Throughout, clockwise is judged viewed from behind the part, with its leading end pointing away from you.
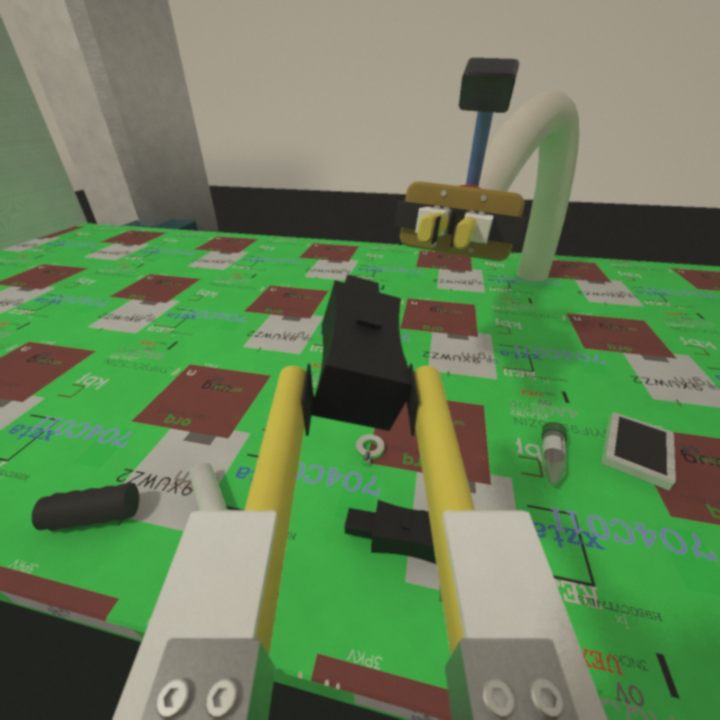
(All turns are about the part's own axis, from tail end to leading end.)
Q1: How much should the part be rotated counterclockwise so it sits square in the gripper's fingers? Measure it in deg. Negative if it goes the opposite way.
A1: 17
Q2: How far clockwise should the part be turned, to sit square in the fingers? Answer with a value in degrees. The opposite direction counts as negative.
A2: -17
